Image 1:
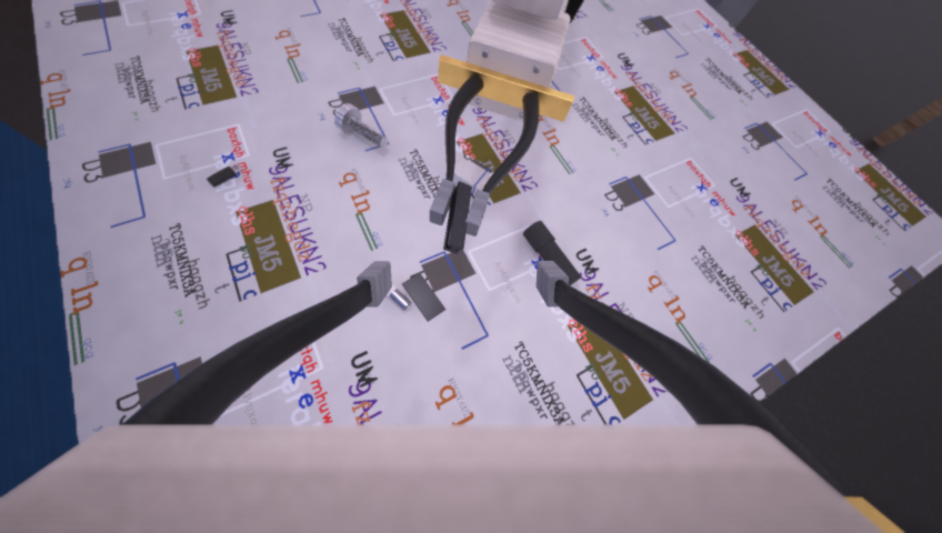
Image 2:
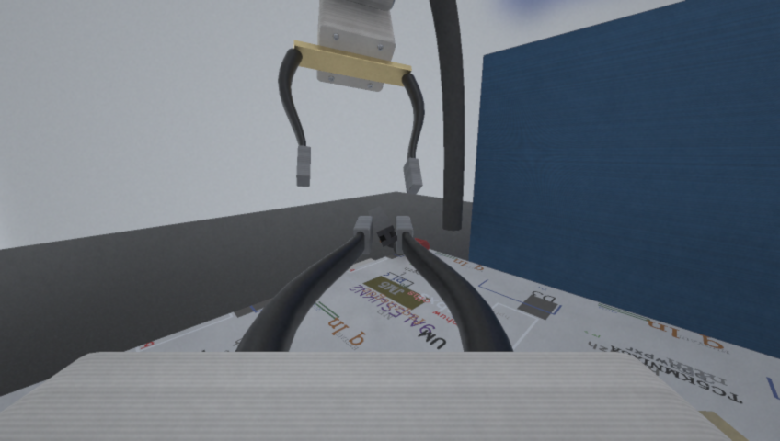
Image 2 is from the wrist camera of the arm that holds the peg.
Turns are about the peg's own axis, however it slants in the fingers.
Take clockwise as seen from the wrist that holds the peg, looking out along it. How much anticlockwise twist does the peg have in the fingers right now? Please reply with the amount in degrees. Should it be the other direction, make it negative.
22

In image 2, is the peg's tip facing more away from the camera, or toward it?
away

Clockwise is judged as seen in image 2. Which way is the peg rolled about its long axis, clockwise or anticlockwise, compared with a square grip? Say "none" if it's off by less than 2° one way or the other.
anticlockwise

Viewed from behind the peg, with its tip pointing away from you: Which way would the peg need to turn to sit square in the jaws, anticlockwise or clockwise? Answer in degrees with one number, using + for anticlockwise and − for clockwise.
-22
